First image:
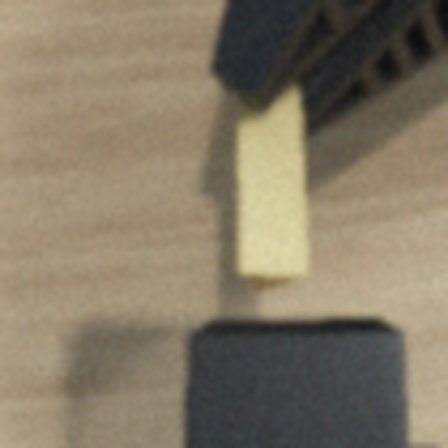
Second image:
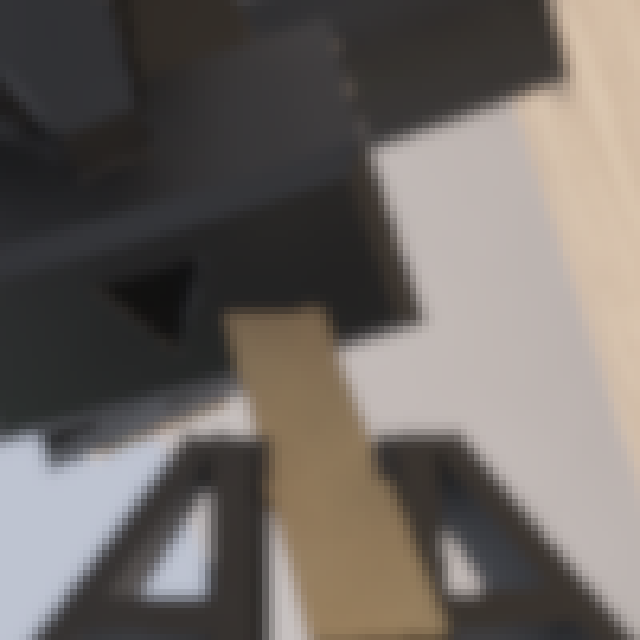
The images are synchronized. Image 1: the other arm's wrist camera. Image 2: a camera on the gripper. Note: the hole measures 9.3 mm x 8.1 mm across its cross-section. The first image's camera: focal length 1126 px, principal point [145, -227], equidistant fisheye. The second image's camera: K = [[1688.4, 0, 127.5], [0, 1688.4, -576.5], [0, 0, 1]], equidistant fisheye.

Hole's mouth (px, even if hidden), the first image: [263, 353]
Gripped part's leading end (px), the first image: [269, 280]
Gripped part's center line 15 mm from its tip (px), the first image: [266, 163]
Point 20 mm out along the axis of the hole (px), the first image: [261, 175]
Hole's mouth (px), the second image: [158, 300]
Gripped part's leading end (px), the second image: [272, 337]
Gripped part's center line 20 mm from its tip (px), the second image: [309, 456]
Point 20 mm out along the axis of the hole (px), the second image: [153, 413]
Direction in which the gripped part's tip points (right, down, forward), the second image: [-0.04, 0.10, 0.99]
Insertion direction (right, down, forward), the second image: [0.04, 0.07, 1.00]
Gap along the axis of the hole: 10 mm
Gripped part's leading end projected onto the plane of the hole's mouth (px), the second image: [266, 283]
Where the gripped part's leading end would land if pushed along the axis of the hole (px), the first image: [270, 368]
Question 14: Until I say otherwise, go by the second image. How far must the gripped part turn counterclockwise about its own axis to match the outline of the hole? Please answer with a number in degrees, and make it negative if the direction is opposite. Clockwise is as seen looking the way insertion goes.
19.9
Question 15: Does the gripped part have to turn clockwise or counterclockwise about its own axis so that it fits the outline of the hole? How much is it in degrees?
Counterclockwise, 19.9°
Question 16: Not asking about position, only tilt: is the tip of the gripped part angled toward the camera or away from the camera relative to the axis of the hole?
Away
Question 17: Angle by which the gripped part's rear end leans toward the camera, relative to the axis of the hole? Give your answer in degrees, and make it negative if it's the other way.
1.6
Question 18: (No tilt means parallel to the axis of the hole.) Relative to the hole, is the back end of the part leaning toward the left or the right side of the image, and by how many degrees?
Toward the right side, 4.5 degrees
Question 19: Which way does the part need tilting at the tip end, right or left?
Right
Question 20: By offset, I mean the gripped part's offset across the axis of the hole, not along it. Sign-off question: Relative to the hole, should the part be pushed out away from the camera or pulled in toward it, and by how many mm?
Out away from the camera, 1 mm
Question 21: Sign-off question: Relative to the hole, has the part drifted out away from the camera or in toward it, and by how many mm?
In toward the camera, 1 mm
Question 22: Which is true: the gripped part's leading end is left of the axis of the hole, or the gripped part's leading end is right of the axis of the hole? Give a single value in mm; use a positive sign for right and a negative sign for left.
9
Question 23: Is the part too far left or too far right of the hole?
right
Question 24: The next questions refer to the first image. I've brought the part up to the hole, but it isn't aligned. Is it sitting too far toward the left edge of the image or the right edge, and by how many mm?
The right edge, 1 mm
